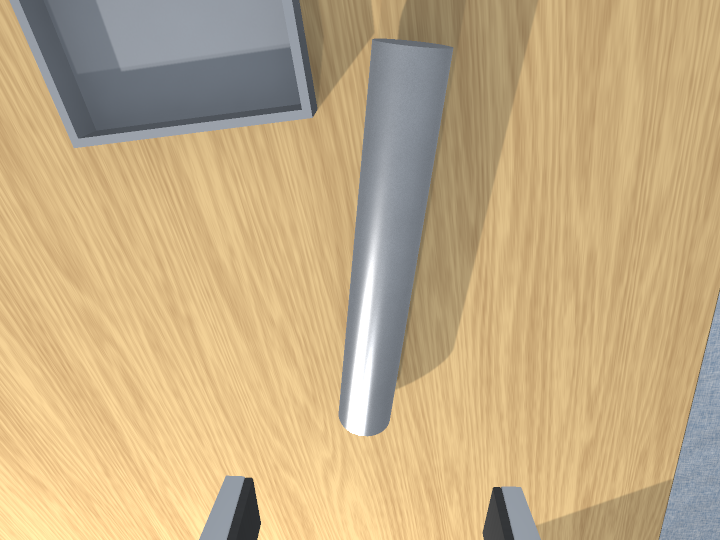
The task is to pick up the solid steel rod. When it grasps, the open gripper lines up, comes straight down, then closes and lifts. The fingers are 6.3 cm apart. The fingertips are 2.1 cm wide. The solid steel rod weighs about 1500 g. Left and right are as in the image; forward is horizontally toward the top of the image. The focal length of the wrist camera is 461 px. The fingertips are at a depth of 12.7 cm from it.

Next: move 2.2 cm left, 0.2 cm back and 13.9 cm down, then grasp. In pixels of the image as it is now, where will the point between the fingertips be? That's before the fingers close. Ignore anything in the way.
(335, 262)

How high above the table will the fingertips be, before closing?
1.0 cm

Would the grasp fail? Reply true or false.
true

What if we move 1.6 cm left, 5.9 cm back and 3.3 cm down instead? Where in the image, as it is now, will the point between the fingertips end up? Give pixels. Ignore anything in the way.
(332, 516)
